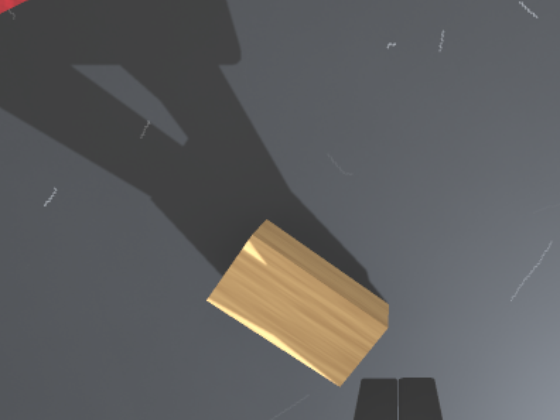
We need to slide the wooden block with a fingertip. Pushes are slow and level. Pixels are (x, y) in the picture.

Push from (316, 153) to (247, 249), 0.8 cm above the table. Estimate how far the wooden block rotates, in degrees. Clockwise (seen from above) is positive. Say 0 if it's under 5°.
-30
